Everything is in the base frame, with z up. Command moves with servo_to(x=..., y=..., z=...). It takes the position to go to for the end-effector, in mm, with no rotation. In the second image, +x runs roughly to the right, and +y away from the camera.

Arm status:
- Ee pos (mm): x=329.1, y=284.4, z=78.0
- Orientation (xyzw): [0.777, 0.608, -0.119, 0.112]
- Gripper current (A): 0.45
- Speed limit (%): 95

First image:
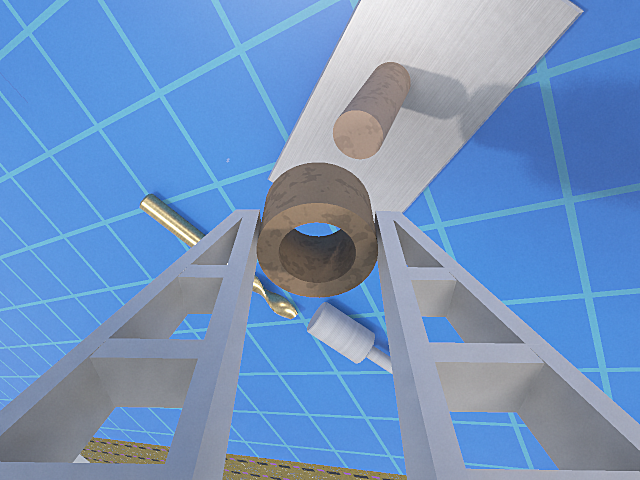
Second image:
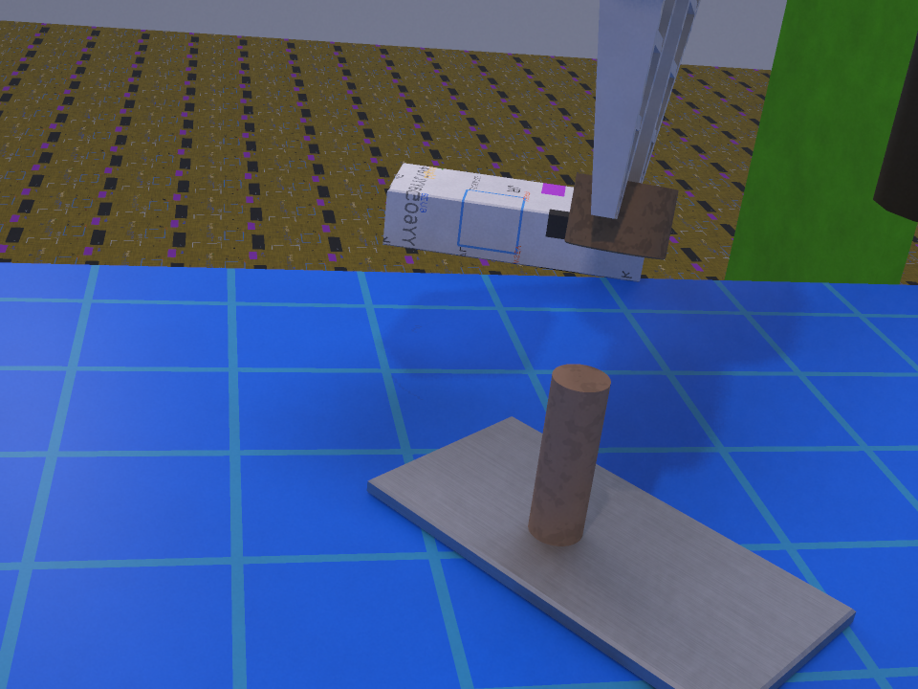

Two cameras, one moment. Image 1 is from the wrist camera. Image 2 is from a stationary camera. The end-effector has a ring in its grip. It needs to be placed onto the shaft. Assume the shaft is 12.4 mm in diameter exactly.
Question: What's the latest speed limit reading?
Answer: 95%
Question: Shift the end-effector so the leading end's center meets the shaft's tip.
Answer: servo_to(x=327.0, y=284.9, z=48.9)
